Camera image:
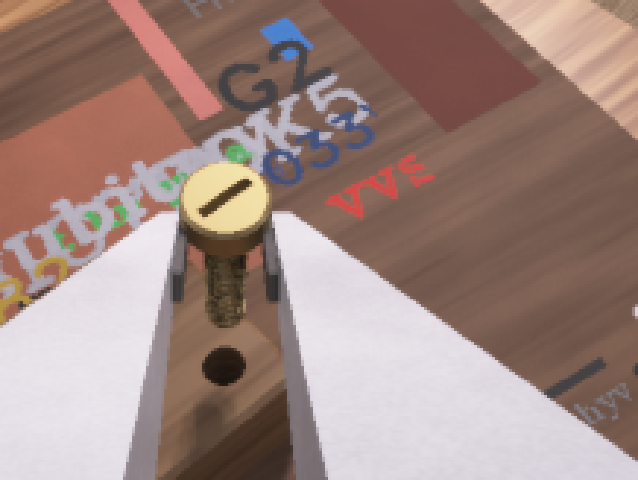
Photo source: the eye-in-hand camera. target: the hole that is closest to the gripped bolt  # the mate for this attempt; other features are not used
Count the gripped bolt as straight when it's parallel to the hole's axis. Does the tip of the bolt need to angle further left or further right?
Further right
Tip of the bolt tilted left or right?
Left
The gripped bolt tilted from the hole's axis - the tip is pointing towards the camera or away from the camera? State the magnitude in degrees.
4° away
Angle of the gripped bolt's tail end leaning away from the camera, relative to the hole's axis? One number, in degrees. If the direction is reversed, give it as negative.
-4
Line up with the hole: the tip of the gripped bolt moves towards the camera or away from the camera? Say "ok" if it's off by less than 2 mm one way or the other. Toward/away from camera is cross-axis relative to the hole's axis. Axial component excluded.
Towards
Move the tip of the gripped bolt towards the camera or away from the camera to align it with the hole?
Towards
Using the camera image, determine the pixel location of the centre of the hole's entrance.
[223, 366]
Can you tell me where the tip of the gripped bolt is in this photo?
[225, 311]
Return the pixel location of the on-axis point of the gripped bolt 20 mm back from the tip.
[225, 258]
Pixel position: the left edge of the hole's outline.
[202, 371]
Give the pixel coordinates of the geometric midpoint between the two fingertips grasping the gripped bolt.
[225, 223]
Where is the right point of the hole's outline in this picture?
[245, 361]
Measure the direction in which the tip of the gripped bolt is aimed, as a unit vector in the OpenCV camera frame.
[0.00, 0.53, 0.85]
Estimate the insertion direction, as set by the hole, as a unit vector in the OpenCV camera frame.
[0.11, 0.56, 0.82]
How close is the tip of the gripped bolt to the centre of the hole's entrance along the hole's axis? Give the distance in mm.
14.6 mm
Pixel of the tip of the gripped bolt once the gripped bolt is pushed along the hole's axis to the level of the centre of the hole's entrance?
[233, 346]
